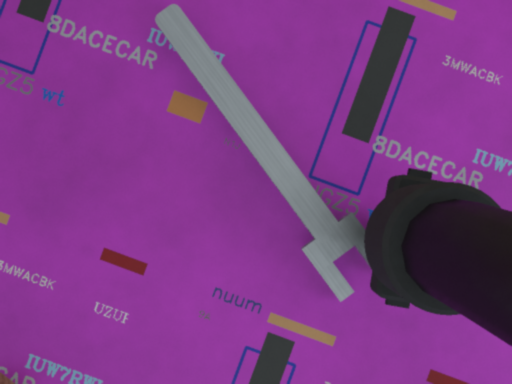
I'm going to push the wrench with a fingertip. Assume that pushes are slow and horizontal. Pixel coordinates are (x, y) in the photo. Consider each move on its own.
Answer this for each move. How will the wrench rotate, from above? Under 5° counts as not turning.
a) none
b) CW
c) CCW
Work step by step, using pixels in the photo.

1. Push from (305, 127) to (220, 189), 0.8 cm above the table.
Center of mass: (273, 159)
Looking along the push, its line passes 0.5 cm right of the center of mass.
Pushing on the right turns it counterclockwise.
Answer: c

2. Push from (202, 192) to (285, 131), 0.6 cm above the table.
Center of mass: (273, 159)
Looking along the push, its line passes 1.2 cm left of the center of mass.
Pushing on the left turns it clockwise.
Answer: b

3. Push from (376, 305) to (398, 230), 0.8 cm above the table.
Center of mass: (273, 159)
Looking along the push, its line passes 10.6 cm right of the center of mass.
Pushing on the right turns it counterclockwise.
Answer: c

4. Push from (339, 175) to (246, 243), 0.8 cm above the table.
Center of mass: (273, 159)
Looking along the push, its line passes 3.9 cm left of the center of mass.
Pushing on the left turns it clockwise.
Answer: b

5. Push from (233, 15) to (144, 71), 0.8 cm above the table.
Center of mass: (273, 159)
Looking along the push, its line passes 10.9 cm right of the center of mass.
Pushing on the right turns it counterclockwise.
Answer: c

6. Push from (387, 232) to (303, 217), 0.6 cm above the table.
Center of mass: (273, 159)
Looking along the push, its line passes 4.0 cm left of the center of mass.
Pushing on the left turns it clockwise.
Answer: b
